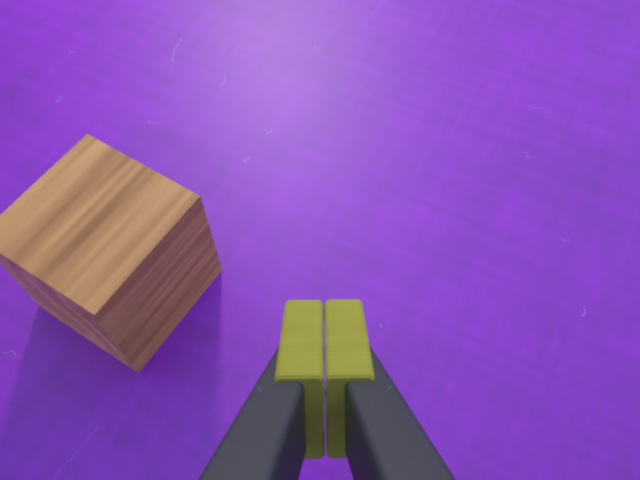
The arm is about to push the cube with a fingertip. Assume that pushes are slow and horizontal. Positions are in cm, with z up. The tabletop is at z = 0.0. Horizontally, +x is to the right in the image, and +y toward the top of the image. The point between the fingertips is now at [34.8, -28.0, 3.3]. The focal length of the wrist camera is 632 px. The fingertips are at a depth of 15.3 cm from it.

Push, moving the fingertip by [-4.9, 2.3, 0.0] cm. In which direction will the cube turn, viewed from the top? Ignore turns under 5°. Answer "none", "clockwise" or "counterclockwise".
none
